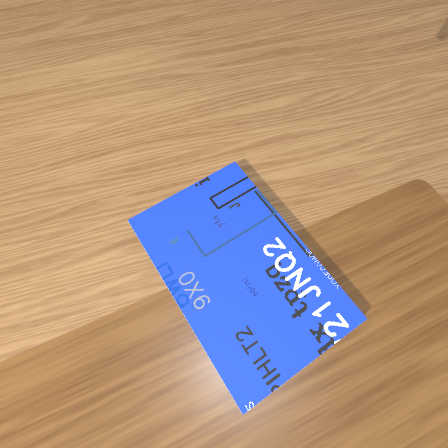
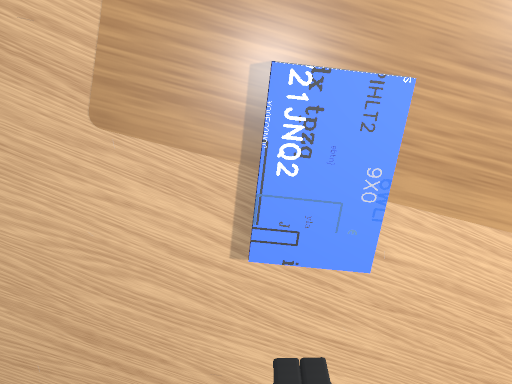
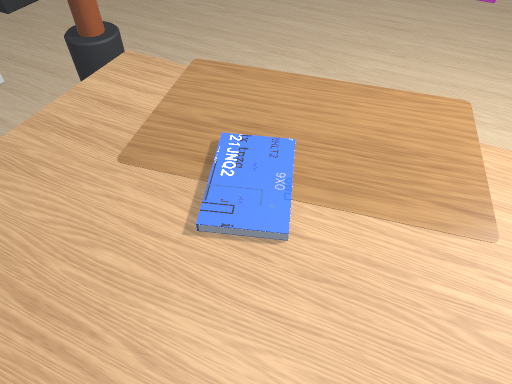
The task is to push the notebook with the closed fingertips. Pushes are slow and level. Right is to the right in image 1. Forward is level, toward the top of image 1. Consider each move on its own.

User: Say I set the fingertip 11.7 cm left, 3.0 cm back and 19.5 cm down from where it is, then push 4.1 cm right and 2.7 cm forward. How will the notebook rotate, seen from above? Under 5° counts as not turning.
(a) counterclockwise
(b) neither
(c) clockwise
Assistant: c

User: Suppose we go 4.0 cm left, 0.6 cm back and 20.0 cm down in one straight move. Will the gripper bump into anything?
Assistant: Yes

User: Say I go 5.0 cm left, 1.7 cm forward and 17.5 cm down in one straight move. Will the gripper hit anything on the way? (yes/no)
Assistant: no

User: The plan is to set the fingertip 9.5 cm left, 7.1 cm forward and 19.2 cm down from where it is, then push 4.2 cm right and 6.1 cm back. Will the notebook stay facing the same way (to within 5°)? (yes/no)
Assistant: yes

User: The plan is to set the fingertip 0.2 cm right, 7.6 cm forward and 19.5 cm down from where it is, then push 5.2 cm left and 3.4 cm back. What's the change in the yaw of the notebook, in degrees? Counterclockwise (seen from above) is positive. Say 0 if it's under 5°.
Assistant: 18

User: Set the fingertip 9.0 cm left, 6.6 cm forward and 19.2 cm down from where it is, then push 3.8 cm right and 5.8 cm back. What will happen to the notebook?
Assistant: It slides along with almost no turn.

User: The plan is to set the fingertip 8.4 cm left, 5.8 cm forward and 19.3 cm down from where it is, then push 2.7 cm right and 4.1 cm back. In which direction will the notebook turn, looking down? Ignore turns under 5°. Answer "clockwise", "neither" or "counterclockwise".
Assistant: neither

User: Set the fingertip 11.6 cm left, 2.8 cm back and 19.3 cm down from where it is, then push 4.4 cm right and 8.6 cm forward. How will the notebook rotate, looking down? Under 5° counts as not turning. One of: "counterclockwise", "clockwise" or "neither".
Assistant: clockwise

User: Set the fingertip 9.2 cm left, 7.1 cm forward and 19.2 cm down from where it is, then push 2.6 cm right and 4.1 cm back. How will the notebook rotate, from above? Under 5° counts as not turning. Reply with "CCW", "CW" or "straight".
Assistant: straight

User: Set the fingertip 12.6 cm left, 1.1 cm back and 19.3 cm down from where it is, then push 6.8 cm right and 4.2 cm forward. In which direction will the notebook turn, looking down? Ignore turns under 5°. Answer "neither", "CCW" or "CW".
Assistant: CW

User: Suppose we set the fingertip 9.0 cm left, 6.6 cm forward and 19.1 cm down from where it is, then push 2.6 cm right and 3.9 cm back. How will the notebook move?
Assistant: It slides along with almost no turn.

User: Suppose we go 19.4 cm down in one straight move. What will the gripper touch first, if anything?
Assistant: The notebook

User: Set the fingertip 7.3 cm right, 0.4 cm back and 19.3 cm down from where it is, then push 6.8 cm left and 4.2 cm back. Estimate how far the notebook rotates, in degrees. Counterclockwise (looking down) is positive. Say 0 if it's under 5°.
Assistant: -19

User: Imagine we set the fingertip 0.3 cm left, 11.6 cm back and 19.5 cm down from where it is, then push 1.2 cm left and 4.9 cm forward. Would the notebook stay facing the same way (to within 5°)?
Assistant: Yes.
